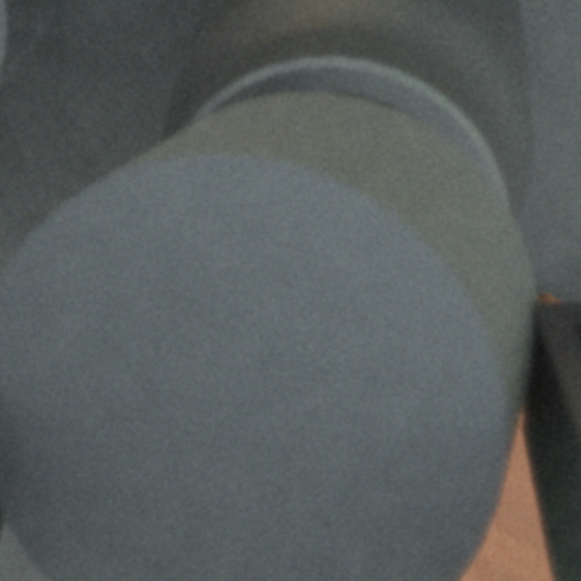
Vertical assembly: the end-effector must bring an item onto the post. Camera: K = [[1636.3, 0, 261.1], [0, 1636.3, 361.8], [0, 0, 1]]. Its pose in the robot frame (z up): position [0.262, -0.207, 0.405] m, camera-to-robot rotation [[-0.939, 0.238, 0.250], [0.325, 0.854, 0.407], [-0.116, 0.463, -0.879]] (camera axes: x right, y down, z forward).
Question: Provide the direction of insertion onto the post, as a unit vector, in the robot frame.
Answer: [0.00, 0.00, -1.00]
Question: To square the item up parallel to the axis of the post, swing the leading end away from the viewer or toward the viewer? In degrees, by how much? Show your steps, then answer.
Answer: Leading end at [313, 314]
20 mm back along its center line: [258, 388]
If it were straight, that would be at [288, 435]
The difference has a component of 36.7 px toward the viewer
At about 12.04 px/mm, that's 36.7 / 12.04 = 3.0 mm
Its rear end leans asin(3.0 / 20) = 9° that way, so its leading end points away from the viewer
Answer: toward, 9°
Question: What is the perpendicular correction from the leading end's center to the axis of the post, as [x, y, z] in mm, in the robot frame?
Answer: [0.1, 0.2, 0.0]
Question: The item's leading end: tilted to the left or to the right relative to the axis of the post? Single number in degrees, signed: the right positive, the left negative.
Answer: 8
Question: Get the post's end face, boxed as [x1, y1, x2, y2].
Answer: [162, 67, 501, 380]
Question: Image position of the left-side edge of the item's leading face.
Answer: [103, 262]
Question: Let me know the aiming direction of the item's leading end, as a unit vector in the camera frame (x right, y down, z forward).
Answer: [0.23, -0.29, 0.93]
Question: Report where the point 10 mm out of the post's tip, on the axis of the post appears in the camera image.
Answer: [321, 276]
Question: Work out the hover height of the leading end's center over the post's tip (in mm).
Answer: 18.0 mm
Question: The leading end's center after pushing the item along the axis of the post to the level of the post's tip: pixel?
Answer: [330, 229]
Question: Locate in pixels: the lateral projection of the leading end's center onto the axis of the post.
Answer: [313, 317]
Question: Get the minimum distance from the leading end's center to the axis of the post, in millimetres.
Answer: 0.2 mm
